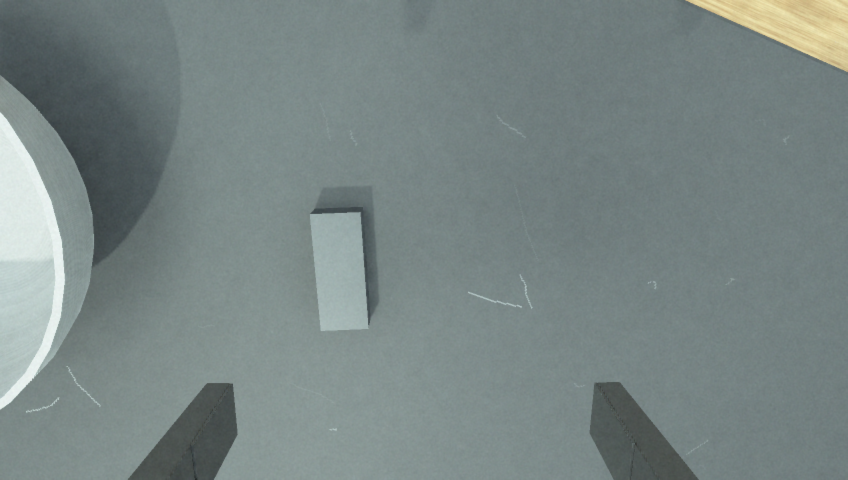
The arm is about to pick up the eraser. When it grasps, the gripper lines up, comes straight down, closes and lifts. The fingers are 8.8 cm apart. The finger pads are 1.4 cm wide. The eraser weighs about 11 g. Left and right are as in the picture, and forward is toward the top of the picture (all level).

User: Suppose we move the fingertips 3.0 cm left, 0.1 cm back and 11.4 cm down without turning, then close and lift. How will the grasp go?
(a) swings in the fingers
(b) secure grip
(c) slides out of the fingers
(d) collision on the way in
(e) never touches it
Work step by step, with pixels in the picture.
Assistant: Open fingertips: (251, 268) and (446, 269)
Their height above the table: 0.6 cm
Way in: clear.
The fingers overlap it by 0.6 cm from their tips.
Width at the pads: 2.1 cm
Once gripped, the pads press on it head-on.
Weight: about 11 g
Center of mass: (341, 269), 0.0 cm horizontally from the middle of where it's gripped
The pads can hold that.
Answer: b

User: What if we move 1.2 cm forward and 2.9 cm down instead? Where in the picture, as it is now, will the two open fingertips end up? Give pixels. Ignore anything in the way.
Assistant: (263, 317) and (563, 317)

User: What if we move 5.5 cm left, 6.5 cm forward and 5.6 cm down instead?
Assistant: (99, 126) and (379, 128)
